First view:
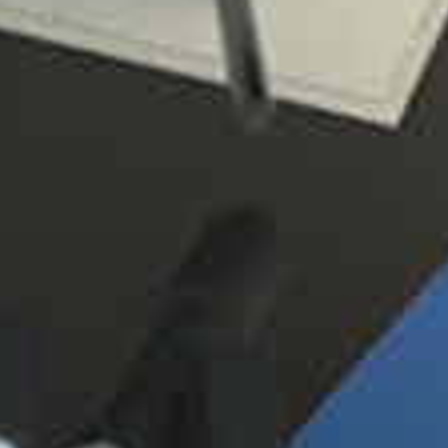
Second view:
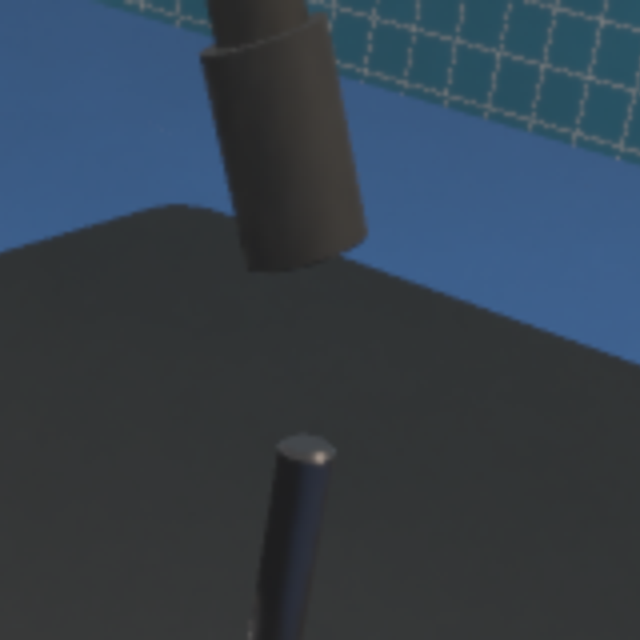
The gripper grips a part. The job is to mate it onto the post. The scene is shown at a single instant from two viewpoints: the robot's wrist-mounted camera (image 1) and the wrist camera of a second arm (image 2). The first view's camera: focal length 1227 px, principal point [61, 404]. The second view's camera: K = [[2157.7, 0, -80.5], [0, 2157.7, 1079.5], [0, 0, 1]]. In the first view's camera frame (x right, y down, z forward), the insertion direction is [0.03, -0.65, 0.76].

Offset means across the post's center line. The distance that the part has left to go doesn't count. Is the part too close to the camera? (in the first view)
No.

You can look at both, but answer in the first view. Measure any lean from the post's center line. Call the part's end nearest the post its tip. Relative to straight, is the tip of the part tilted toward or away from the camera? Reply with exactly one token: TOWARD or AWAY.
AWAY

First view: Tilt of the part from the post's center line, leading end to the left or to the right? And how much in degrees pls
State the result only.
20 degrees right

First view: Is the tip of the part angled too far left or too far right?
Too far right

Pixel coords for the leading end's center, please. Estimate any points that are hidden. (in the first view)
[247, 248]

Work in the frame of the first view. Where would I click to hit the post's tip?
[255, 120]

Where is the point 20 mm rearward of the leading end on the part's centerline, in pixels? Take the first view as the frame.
[198, 330]

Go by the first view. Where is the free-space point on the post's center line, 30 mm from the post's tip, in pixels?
[277, 239]

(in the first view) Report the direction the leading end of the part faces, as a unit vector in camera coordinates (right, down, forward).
[0.40, -0.57, 0.72]

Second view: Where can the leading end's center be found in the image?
[307, 253]

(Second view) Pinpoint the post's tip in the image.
[307, 444]

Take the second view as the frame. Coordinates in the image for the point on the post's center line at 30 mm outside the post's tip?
[357, 147]

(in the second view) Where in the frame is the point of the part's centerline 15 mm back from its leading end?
[274, 91]

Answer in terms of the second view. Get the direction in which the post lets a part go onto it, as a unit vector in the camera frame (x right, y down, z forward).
[-0.04, 0.76, 0.65]

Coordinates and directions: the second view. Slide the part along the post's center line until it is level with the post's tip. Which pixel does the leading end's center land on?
[273, 465]

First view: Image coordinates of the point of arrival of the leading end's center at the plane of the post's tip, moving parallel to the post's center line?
[234, 163]

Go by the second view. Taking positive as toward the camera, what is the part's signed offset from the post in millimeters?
+6.4 mm

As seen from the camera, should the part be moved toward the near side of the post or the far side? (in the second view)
far
